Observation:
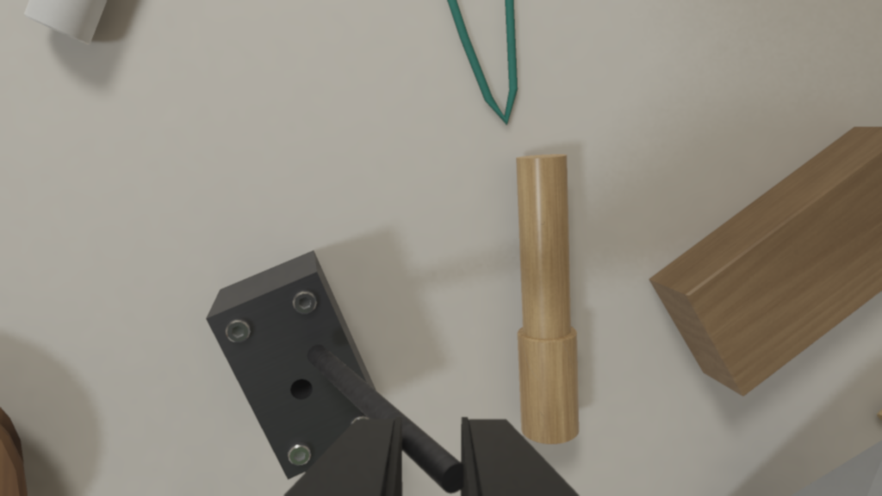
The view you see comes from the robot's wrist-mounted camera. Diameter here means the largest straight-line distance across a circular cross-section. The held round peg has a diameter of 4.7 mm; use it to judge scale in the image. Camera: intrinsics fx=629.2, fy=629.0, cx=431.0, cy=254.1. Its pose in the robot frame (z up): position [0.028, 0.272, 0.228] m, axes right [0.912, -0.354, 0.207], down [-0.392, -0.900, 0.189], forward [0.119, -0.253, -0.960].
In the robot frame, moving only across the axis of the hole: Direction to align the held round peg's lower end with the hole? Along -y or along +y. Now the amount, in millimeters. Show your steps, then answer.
Move right ≈ -4.1 mm, along [0.94, -0.35, 0.00]
Move farther from the camera ≈ 11.1 mm, along [-0.35, -0.94, 0.00]
y: -4.1 × -0.35 + 11.1 × -0.94 = -9.0 mm
So: 9.0 mm -y

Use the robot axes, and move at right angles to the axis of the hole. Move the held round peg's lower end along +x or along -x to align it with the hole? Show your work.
Move right ≈ -4.1 mm, along [0.94, -0.35, 0.00]
Move farther from the camera ≈ 11.1 mm, along [-0.35, -0.94, 0.00]
x: -4.1 × 0.94 + 11.1 × -0.35 = -7.7 mm
So: -x

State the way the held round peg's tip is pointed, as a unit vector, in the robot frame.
[-0.28, 0.11, -0.95]

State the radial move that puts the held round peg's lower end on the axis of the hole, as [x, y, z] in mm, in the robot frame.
[-7.7, -9.0, 0.0]

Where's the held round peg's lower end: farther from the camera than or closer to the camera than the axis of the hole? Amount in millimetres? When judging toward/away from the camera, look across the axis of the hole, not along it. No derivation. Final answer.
11.1 mm closer

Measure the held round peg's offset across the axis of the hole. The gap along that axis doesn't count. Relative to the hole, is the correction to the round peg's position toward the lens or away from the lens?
Away from the lens

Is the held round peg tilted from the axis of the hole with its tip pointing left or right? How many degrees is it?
18° left

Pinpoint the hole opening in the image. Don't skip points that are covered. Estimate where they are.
(301, 389)

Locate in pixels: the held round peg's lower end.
(317, 354)

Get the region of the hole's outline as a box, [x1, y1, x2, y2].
[290, 378, 312, 399]

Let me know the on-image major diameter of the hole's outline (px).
22

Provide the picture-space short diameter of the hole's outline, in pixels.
20

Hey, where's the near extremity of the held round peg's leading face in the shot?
(316, 344)

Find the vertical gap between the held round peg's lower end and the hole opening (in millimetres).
6.8

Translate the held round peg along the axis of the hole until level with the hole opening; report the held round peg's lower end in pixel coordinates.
(316, 344)

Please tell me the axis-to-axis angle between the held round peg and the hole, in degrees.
18
